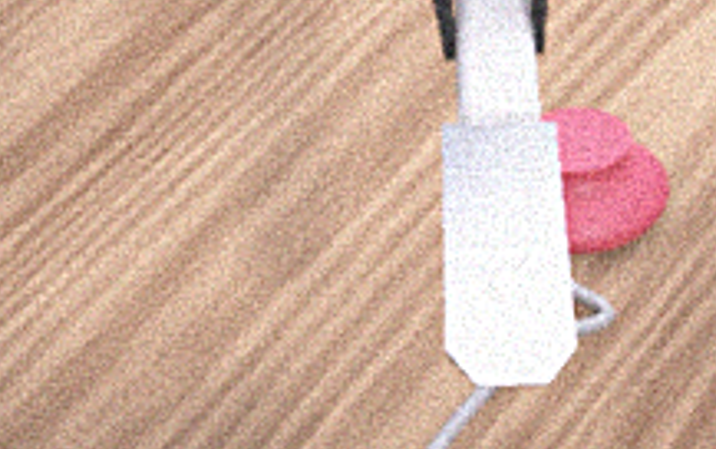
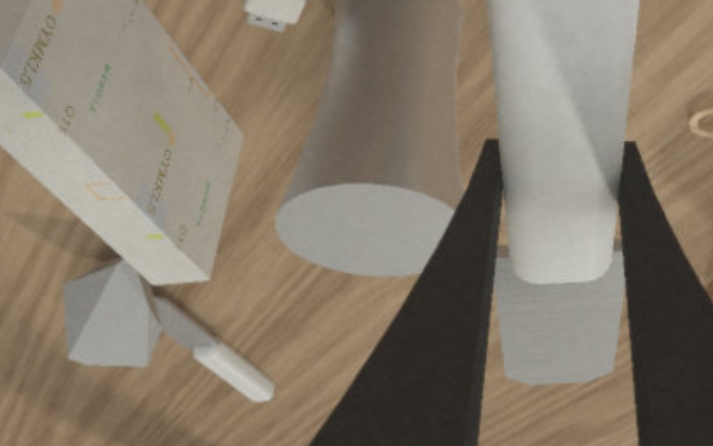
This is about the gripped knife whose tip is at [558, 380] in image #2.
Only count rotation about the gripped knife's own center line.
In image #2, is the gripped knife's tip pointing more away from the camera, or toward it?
away
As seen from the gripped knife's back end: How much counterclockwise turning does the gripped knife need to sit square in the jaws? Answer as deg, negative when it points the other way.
-5
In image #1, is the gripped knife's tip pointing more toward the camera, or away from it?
toward
